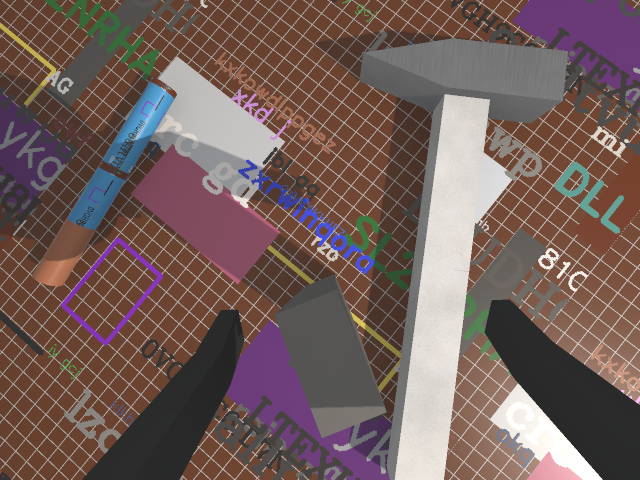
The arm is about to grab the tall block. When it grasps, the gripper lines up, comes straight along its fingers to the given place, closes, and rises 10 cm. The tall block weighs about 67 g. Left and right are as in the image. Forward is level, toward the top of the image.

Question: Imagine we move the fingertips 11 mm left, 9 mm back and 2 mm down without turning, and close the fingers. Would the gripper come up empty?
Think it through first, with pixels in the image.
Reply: Open fingertips: (214, 348) and (456, 340)
Their height above the table: 75 mm
Way in: clear.
The fingers overlap it by 36 mm from their tips.
Width at the pads: 26 mm
Once gripped, the pads press on it head-on.
Weight: about 67 g
Center of mass: (330, 324)
The pads can hold that.
Answer: No.

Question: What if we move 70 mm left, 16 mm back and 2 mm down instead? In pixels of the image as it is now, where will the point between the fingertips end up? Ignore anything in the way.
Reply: (181, 362)
